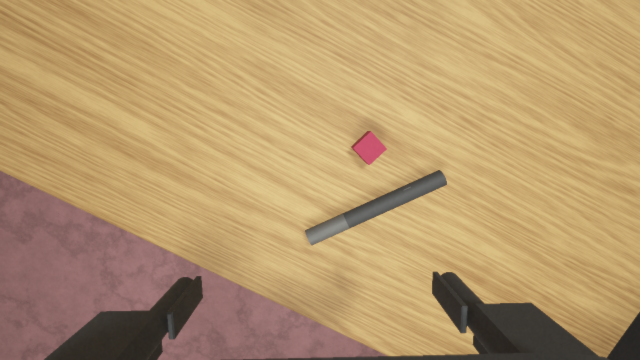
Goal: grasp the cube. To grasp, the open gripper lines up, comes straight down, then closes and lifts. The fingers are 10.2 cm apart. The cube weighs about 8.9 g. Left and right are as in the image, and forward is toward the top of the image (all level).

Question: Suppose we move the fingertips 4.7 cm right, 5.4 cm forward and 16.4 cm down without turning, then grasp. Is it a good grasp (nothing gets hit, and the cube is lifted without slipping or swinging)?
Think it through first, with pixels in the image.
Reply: Open fingertips: [311, 146] and [421, 145]
Their height above the table: 0.9 cm
Way in: clear.
The fingers overlap it by 1.3 cm from their tips.
Width at the pads: 2.9 cm
Once gripped, the pads press on it head-on.
Weight: about 8.9 g
Center of mass: [368, 147], 0.2 cm horizontally from the middle of where it's gripped
The pads can hold that.
Answer: Yes
